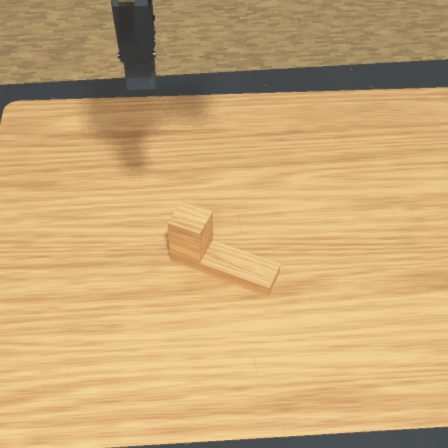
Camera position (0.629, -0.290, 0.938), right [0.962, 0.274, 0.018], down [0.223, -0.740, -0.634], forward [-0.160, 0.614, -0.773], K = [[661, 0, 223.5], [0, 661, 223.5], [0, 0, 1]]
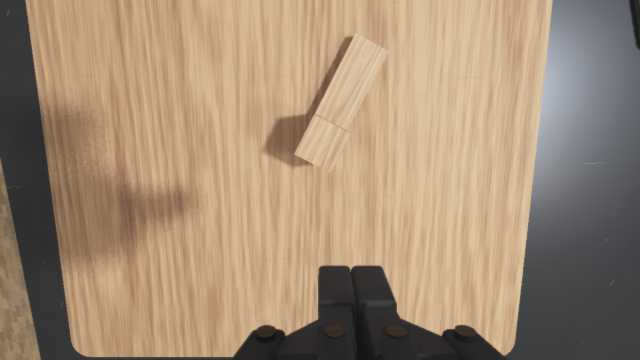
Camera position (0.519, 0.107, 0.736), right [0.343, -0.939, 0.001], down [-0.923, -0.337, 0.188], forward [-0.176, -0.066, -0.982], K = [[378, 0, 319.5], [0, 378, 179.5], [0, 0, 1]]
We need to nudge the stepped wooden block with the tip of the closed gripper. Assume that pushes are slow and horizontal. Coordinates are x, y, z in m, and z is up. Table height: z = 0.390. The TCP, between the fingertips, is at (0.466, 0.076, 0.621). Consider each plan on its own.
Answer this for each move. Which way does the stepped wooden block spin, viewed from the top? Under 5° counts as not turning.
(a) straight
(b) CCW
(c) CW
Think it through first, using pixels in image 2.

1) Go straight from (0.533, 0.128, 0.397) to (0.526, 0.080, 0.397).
Center of mass: (332, 119)
Path: (301, 84) to (350, 110)
Looking along the push, its line passes 0.014 m left of the center of mass.
Pushing on the left turns it clockwise.
Answer: c

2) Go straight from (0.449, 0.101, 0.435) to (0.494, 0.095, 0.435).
Center of mass: (332, 119)
Path: (296, 193) to (322, 143)
The line of the push goes through the center of mass.
That leaves almost no lever to turn it.
Answer: a
